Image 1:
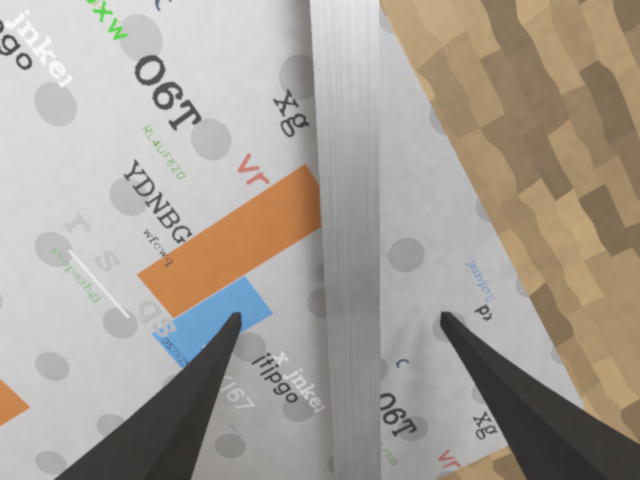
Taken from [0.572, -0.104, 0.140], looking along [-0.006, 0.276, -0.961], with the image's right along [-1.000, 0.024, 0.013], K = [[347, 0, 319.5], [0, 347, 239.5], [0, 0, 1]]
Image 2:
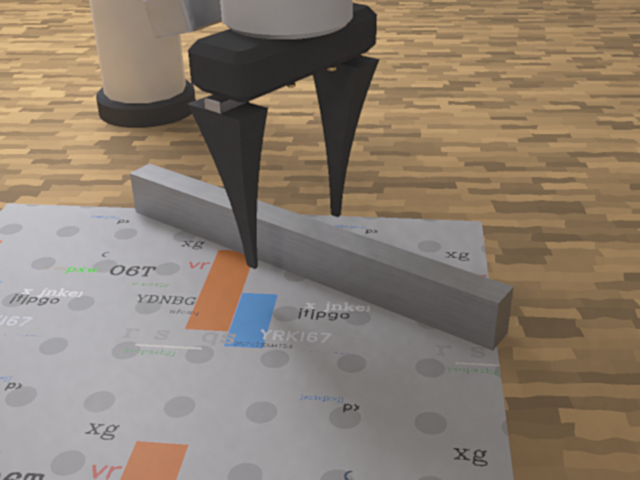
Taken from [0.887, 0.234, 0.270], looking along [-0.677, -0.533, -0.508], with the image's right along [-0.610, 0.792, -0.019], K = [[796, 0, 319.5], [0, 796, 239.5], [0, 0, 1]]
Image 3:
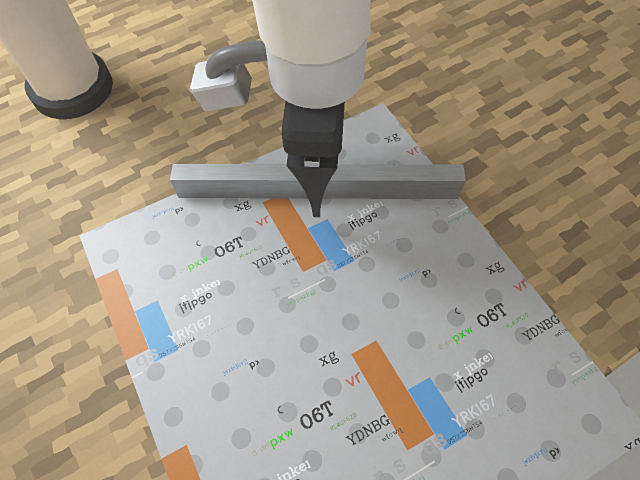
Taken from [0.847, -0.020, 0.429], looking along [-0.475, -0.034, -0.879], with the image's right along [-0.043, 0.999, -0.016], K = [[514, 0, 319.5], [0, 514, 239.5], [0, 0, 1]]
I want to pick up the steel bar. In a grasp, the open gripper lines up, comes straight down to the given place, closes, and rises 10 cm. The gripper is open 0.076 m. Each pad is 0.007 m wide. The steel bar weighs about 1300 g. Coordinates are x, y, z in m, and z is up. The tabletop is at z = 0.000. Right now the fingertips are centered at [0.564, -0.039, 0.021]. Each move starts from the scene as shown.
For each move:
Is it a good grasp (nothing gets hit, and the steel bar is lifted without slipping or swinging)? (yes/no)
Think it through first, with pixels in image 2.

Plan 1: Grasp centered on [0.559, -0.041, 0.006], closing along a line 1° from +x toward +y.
Open fingertips: [260, 283] and [334, 231]
Their height above the table: 0.006 m
Way in: clear.
The fingers overlap it by 0.025 m from their tips.
Width at the pads: 0.018 m
Once gripped, the pads press on it head-on.
Weight: about 1300 g
Center of mass: [297, 244], 0.001 m horizontally from the middle of where it's gripped
The pads can hold that.
Answer: yes

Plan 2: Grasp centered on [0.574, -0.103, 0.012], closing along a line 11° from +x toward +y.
Open fingertips: [177, 257] and [241, 205]
Their height above the table: 0.012 m
Way in: clear.
The fingers overlap it by 0.019 m from their tips.
Width at the pads: 0.019 m
Once gripped, the pads press on it about 5° from head-on.
Weight: about 1300 g
Center of mass: [297, 244], 0.064 m horizontally from the middle of where it's gripped
That's more twist than the pads can resist.
Answer: no

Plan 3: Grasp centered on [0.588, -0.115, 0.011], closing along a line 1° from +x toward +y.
Open fingertips: [139, 258] and [222, 210]
Their height above the table: 0.011 m
Way in: clear.
The fingers overlap it by 0.020 m from their tips.
Width at the pads: 0.019 m
Once gripped, the pads press on it about 10° from head-on.
Weight: about 1300 g
Center of mass: [297, 244], 0.074 m horizontally from the middle of where it's gripped
That's more twist than the pads can resist.
Answer: no
